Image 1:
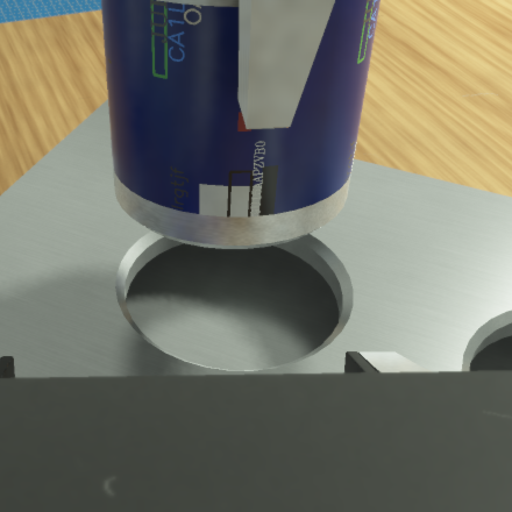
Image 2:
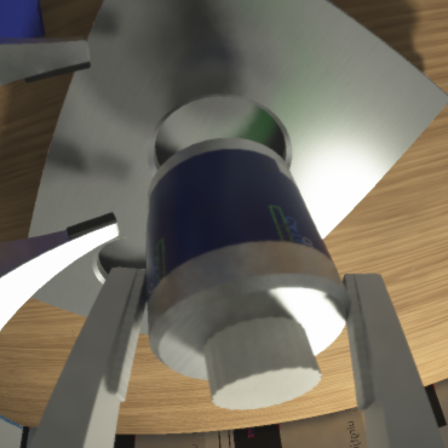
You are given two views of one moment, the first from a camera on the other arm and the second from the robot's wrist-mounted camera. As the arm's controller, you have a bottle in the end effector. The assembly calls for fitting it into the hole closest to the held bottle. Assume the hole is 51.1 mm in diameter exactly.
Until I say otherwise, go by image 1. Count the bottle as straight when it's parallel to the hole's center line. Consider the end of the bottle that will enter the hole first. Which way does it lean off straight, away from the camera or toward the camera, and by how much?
Toward the camera, 6°

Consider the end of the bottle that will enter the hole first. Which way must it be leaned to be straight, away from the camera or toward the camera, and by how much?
Away from the camera, 6°

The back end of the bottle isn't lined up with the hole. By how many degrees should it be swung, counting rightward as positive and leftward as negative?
+2°

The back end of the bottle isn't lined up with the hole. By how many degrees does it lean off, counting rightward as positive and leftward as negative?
-2°

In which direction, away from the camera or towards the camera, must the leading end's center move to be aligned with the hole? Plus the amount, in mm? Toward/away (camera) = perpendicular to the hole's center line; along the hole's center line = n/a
away, 0.6 mm
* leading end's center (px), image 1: (229,193)
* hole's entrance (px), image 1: (233,282)
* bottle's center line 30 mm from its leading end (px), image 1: (236,41)
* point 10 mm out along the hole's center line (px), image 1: (237,248)
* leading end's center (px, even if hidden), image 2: (221,197)
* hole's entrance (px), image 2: (220,160)
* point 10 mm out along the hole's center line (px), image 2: (220,176)
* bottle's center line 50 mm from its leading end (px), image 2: (253,336)
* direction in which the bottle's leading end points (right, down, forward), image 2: [-0.22, -0.56, 0.79]
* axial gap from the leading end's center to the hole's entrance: 24.7 mm
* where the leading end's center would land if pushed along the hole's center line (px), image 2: (219,153)
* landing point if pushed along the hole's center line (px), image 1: (221,283)
